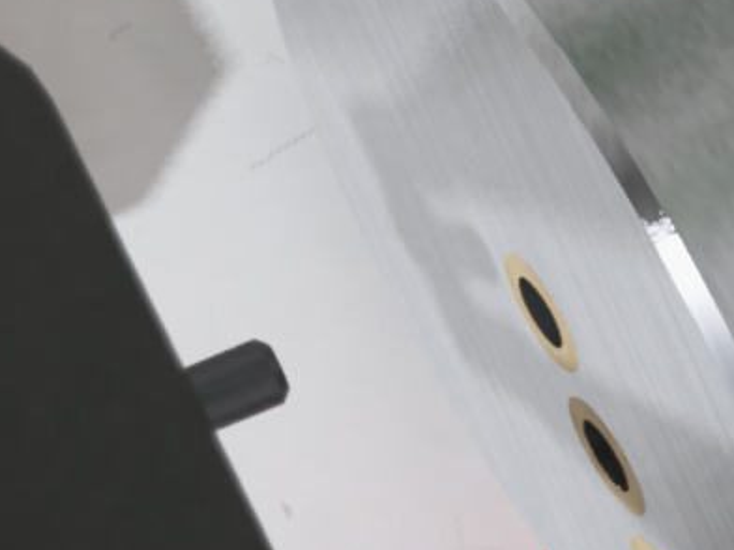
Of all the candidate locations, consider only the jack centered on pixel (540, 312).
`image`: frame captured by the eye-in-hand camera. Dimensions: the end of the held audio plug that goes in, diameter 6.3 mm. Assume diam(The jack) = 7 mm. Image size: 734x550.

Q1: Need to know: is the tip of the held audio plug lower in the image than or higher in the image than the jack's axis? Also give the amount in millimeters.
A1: Higher, 5 mm
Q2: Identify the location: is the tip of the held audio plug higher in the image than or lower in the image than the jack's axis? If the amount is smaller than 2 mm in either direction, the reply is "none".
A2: Higher
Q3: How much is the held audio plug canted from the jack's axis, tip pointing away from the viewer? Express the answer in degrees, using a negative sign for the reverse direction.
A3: +1
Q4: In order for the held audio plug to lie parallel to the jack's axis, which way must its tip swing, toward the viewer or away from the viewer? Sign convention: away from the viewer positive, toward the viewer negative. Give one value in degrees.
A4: -1
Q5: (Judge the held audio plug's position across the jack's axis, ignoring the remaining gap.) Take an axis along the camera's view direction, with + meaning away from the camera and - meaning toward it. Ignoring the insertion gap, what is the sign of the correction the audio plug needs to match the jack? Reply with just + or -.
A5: +
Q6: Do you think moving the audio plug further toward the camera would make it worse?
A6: Yes
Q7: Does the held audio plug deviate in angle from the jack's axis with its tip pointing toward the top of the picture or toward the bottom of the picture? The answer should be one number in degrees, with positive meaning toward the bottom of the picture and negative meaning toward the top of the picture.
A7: +2
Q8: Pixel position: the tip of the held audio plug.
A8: (279, 366)
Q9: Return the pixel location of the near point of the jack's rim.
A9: (550, 308)
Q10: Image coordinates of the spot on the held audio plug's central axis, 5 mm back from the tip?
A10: (225, 388)
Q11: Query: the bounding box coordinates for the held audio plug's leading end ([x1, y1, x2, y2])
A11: [268, 343, 290, 389]
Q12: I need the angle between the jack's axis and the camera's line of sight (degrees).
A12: 76°
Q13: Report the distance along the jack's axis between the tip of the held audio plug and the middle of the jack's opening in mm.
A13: 22 mm
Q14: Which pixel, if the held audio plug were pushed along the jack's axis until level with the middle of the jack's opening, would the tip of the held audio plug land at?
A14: (521, 257)
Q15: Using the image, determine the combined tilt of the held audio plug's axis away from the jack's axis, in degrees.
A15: 2°
